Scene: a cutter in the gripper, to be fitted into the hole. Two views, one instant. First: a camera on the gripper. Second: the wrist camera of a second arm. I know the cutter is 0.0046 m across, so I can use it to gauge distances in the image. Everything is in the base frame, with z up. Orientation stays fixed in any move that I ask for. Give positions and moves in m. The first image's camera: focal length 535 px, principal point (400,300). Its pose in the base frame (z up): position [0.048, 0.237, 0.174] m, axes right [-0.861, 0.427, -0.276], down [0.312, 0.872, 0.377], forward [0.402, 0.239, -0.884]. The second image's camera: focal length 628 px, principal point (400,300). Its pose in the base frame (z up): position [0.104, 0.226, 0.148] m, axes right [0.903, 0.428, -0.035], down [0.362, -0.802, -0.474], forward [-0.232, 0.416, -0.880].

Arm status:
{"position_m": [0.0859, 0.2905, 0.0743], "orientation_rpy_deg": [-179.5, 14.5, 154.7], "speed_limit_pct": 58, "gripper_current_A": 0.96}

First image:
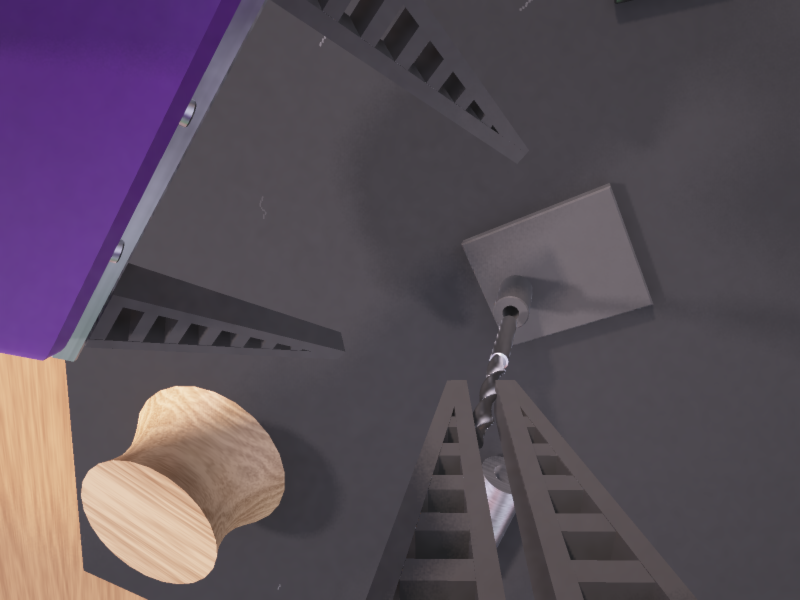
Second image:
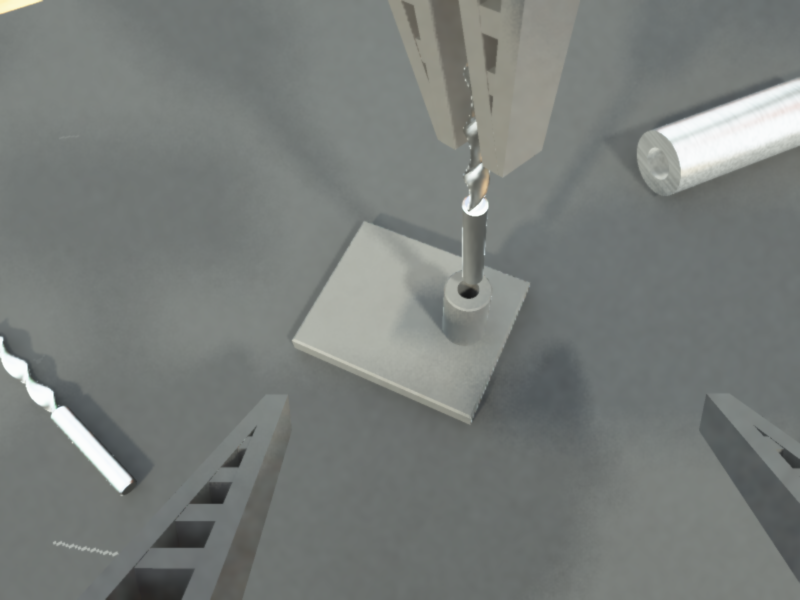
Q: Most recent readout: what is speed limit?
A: 58%
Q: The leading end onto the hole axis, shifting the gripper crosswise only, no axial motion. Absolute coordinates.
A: [0.0856, 0.2896, 0.0743]
